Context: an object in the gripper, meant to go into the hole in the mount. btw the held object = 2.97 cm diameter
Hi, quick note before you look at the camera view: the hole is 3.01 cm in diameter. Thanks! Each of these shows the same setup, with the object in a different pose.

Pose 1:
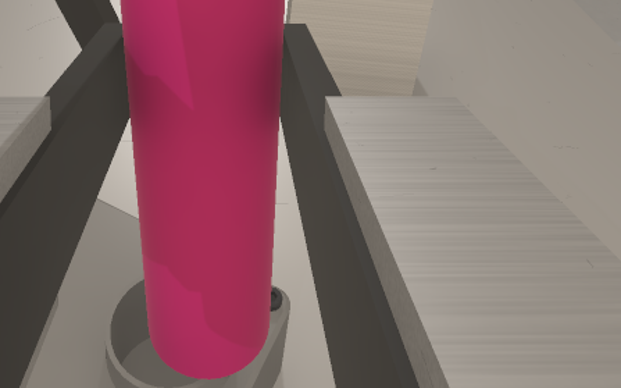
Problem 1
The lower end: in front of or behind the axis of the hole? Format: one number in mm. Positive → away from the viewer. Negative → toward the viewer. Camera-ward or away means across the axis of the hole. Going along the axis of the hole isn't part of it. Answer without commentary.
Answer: 0
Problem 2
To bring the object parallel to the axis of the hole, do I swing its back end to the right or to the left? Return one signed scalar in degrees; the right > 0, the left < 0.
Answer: 2.8
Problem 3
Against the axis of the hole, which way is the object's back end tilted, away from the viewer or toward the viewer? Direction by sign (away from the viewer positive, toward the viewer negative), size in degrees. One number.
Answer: 0.5
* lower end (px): x=209, y=317
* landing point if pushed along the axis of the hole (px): x=208, y=324

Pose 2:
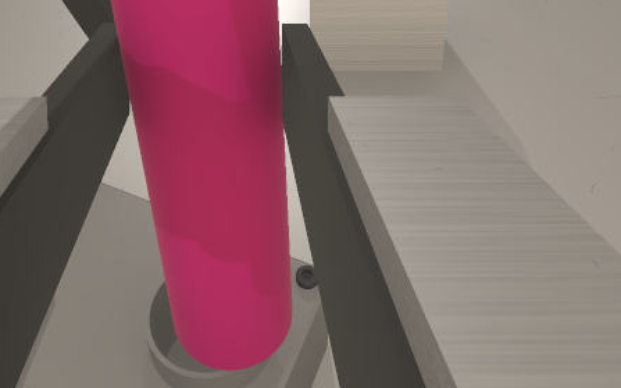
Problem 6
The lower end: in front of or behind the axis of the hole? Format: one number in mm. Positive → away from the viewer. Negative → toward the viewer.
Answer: -1
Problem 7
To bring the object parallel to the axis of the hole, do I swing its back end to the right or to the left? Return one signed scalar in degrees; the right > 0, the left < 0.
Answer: 0.0
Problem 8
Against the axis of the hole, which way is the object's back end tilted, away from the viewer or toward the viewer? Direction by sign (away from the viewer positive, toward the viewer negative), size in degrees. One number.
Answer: 0.0
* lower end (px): x=232, y=309
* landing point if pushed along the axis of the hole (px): x=233, y=311

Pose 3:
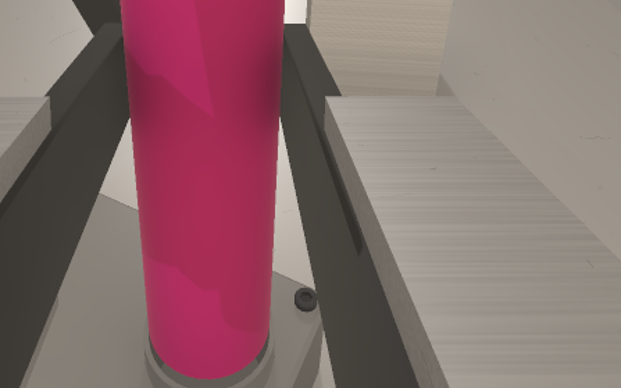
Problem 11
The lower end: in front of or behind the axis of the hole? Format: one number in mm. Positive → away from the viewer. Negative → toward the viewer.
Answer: 0
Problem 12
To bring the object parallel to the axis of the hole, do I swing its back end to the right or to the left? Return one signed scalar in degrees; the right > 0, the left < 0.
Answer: 0.0
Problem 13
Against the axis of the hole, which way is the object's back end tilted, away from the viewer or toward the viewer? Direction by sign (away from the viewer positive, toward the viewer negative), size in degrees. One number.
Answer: 0.0
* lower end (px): x=209, y=317
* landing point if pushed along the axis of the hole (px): x=209, y=328

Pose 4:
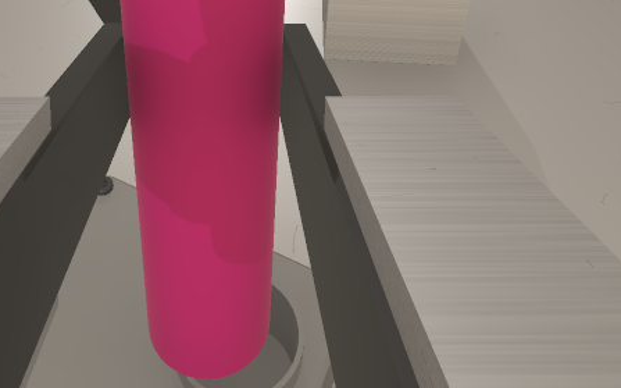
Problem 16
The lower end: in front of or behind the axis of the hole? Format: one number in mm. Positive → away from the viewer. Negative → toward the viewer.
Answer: 1
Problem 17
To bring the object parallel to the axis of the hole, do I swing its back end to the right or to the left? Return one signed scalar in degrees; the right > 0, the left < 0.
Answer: -1.6
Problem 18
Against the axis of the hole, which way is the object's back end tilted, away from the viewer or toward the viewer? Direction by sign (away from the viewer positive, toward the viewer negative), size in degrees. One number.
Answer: 7.1
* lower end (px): x=209, y=317
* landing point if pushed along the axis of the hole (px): x=210, y=329

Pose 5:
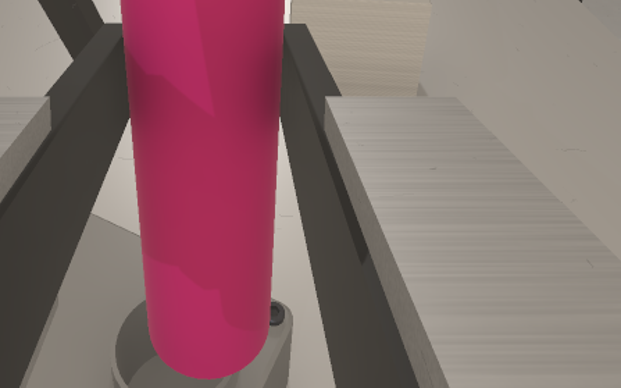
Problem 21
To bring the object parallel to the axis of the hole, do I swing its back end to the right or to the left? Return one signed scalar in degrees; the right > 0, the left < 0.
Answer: 0.3
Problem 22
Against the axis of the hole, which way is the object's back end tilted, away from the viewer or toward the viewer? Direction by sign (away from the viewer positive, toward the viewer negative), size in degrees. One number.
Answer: 0.0
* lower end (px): x=209, y=317
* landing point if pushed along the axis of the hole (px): x=209, y=342

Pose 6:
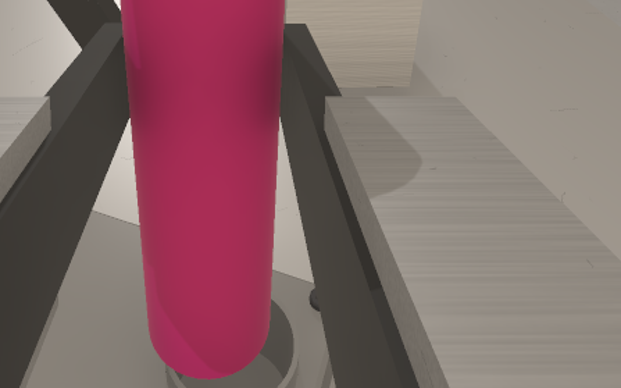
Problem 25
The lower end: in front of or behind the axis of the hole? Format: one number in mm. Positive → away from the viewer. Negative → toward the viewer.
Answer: 4
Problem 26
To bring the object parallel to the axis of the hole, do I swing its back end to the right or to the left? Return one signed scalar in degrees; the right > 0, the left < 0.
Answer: -0.4
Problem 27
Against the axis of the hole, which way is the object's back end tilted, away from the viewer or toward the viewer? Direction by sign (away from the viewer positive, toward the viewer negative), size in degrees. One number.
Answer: 0.5
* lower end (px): x=209, y=317
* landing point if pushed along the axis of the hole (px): x=209, y=324

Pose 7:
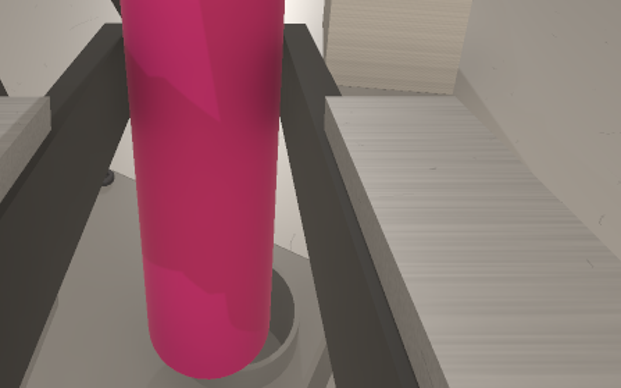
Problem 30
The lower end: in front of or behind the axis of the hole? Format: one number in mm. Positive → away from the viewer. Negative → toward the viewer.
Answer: -3
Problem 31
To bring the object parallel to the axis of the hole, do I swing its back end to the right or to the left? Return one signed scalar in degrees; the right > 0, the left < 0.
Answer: 0.6
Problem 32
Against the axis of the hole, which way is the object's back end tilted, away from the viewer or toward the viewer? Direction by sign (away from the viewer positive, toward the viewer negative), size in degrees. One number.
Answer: 0.0
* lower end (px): x=209, y=317
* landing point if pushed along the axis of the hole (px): x=209, y=318
